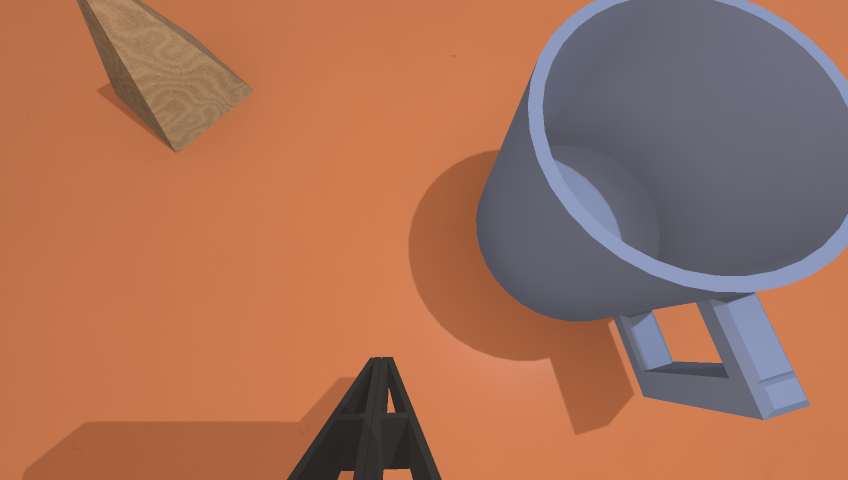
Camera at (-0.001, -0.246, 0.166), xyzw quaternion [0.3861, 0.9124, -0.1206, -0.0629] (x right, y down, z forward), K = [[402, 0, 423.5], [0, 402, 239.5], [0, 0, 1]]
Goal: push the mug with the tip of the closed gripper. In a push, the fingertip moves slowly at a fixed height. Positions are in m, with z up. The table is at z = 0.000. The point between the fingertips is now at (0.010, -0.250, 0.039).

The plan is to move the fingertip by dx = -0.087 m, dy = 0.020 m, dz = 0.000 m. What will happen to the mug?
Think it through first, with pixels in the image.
The push goes from (382, 370) to (609, 218).
In the image, it goes mostly right.
The center of mass is at (612, 212). Projected to the push's height, it's at (617, 208).
The push's line passes through the center of mass.
Pushing right, through the center of mass, slides it with almost no turn.
Answer: It slides along with almost no turn.

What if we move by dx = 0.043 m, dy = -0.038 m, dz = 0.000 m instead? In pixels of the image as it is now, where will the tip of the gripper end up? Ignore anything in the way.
(189, 386)

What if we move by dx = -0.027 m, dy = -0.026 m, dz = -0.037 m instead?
(392, 271)

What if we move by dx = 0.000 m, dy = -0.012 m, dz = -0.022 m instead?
(363, 343)
